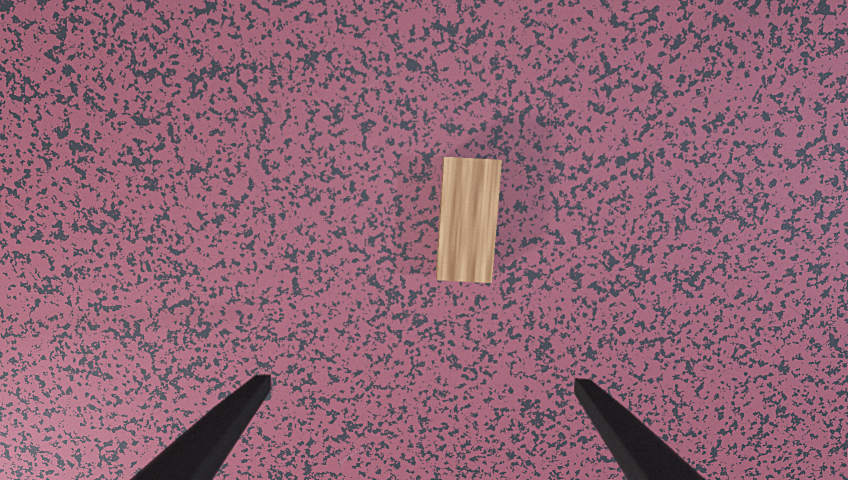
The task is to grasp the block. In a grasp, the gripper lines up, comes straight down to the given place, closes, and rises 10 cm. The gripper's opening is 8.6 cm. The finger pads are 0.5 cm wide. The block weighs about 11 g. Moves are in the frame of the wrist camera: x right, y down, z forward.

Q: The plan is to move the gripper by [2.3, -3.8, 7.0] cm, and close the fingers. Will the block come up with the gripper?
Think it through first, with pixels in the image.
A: Open fingertips: [377, 243] and [575, 246]
Their height above the table: 1.2 cm
Way in: clear.
The fingers overlap it by 0.3 cm from their tips.
Width at the pads: 2.3 cm
Once gripped, the pads press on it head-on.
Weight: about 11 g
Center of mass: [467, 219], 1.1 cm horizontally from the middle of where it's gripped
The pads can hold that.
Answer: Yes.

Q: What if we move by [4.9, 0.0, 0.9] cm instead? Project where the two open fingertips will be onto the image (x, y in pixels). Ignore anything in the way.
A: [441, 371] and [723, 374]

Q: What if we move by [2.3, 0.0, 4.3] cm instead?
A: [370, 346] and [598, 349]

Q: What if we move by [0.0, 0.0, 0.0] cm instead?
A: [271, 382] and [574, 386]

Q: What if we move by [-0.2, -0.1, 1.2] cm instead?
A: [277, 368] and [555, 371]

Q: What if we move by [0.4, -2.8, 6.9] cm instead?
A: [331, 267] and [531, 269]

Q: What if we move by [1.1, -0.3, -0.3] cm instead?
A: [305, 375] and [616, 379]

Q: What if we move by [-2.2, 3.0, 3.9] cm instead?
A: [247, 430] and [481, 433]

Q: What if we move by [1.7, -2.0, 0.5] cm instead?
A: [334, 307] and [626, 311]
